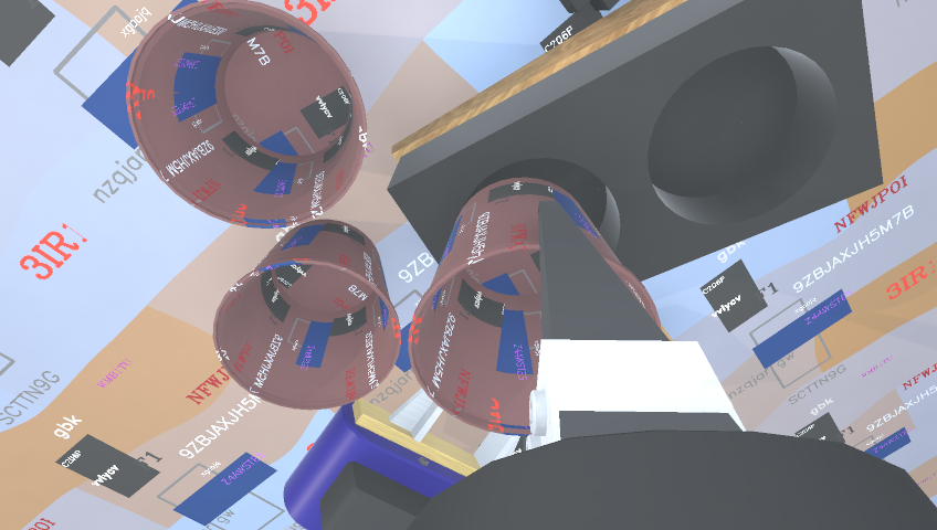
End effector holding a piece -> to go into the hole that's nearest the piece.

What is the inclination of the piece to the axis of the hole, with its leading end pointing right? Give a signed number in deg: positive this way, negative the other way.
0
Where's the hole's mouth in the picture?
[538, 235]
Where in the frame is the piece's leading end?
[520, 241]
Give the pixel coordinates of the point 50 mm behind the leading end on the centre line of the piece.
[529, 319]
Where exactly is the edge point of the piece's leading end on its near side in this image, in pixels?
[510, 178]
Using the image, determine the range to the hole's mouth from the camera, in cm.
20.1 cm
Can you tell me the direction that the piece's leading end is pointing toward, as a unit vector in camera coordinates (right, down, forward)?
[0.01, -0.53, 0.84]
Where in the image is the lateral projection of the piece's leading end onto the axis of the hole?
[539, 240]
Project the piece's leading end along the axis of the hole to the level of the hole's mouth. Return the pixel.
[520, 236]
